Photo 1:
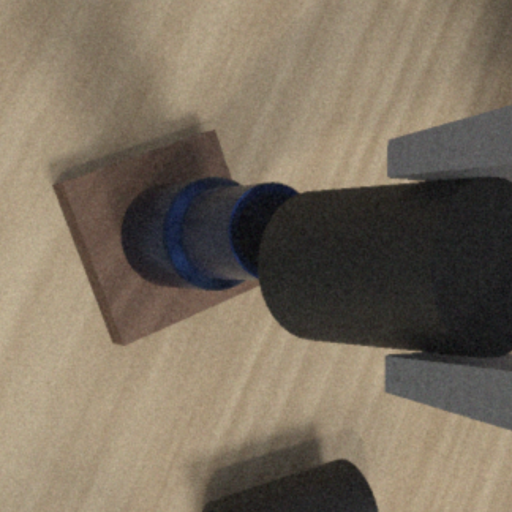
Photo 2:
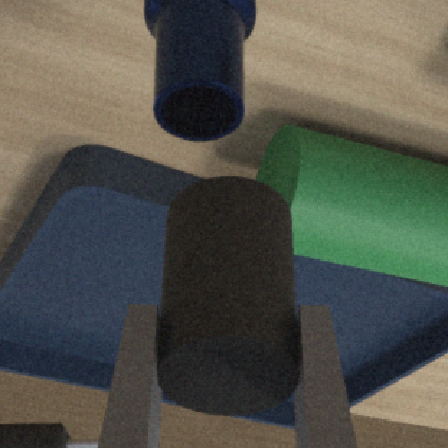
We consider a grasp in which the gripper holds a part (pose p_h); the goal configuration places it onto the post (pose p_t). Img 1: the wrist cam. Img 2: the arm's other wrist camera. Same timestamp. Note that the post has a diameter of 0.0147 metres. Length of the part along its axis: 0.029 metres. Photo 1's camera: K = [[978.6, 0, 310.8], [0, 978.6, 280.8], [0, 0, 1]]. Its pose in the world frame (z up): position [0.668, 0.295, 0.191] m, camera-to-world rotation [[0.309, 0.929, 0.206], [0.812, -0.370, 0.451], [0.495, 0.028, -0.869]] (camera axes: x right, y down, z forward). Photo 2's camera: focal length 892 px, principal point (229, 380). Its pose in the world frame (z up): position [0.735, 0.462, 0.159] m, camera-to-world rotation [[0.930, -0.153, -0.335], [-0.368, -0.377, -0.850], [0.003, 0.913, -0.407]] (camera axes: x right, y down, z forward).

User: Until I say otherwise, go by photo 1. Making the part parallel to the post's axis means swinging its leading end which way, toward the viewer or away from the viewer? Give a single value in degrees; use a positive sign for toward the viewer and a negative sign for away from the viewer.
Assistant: -10
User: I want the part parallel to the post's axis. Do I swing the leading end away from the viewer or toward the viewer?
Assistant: away
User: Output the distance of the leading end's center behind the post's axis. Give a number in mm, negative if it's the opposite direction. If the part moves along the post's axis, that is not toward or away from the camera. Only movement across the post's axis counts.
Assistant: -3.4
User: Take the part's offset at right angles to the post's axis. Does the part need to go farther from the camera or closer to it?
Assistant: Farther from the camera, by 3.4 mm.
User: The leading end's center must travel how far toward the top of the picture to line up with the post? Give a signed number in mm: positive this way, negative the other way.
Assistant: 4.7
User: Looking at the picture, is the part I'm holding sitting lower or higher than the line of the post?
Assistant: lower
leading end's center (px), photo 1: (316, 265)
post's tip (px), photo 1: (274, 231)
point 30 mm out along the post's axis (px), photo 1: (388, 227)
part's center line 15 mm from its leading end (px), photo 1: (398, 266)
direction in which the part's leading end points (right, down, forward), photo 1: [-0.64, -0.02, 0.77]
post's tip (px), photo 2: (199, 113)
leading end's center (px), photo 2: (229, 221)
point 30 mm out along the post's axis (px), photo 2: (196, 275)
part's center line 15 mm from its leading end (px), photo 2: (228, 296)
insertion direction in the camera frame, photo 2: [0.00, -0.91, 0.41]
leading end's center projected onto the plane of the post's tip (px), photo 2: (228, 126)
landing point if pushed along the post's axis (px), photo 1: (253, 263)
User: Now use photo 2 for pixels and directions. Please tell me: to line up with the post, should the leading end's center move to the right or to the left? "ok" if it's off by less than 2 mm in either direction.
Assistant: left
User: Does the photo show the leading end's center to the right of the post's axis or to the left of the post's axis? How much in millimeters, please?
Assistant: right, 4.8 mm
